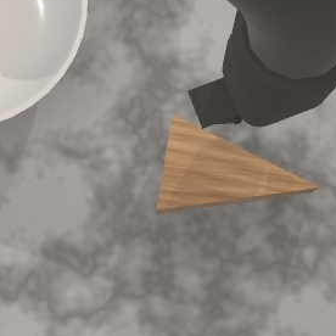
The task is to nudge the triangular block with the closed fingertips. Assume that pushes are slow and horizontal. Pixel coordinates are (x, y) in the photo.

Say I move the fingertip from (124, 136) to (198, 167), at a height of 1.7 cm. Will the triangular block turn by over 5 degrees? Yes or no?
No
